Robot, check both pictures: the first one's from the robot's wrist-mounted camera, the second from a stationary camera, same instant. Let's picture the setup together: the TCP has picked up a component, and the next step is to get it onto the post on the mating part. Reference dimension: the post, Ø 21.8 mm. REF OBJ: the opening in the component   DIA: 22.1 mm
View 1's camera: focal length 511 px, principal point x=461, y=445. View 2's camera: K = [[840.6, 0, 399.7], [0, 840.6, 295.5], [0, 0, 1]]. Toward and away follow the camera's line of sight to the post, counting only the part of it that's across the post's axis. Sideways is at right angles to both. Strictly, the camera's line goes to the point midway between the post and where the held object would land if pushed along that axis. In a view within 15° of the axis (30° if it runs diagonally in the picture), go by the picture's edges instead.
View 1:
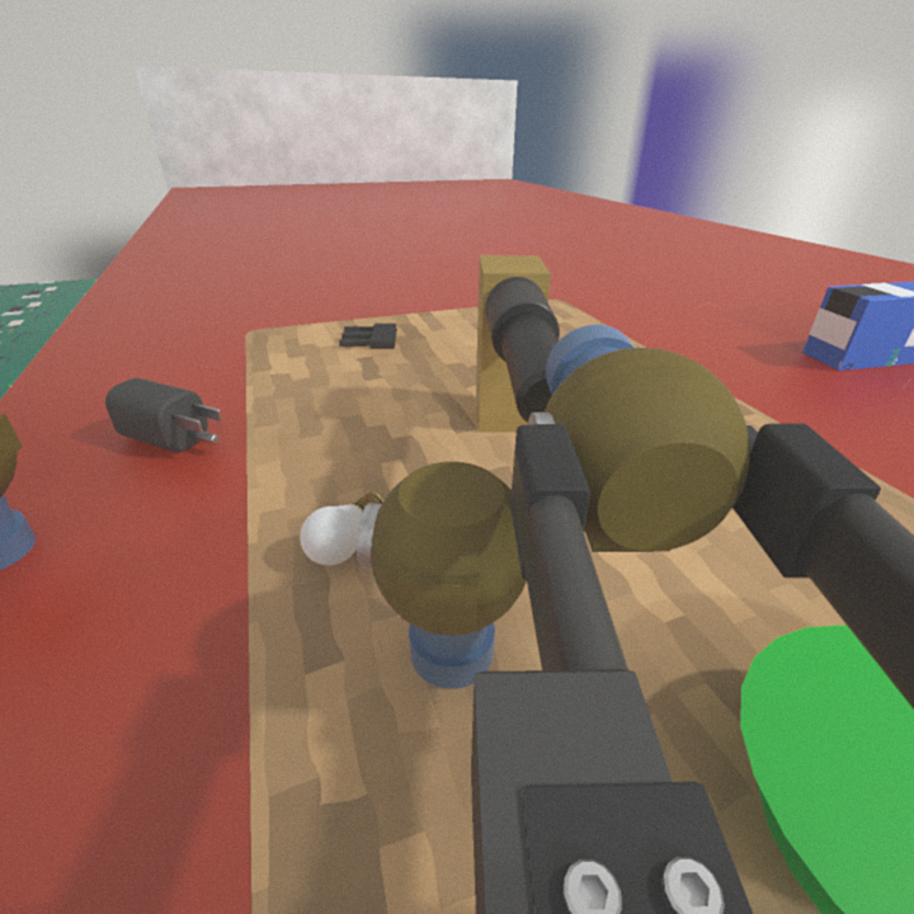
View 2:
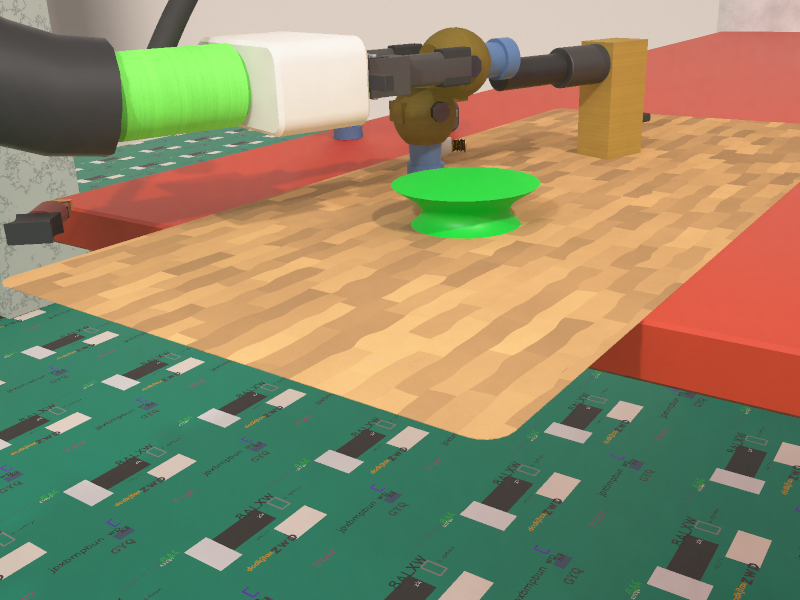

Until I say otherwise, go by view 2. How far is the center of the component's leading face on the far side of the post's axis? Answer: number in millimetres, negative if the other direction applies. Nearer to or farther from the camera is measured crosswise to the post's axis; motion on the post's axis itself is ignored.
-13
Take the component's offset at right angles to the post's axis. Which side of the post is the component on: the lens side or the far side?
the lens side
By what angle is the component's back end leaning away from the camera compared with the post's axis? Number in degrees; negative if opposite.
0
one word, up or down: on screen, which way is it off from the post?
up
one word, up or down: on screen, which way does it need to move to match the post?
down
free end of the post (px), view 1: x=549, y=402
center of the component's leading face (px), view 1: x=589, y=367
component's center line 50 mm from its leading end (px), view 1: x=640, y=454
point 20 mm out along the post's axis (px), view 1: x=561, y=434
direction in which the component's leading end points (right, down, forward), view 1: [-0.02, -0.54, 0.84]
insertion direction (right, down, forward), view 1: [-0.02, -0.54, 0.84]
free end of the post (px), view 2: x=496, y=75
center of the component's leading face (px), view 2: x=507, y=58
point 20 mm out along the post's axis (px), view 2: x=474, y=78
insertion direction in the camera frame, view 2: [0.81, -0.23, 0.53]
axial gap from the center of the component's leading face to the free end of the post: 0 mm
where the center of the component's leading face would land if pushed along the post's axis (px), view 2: x=507, y=58
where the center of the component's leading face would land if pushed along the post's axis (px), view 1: x=589, y=366
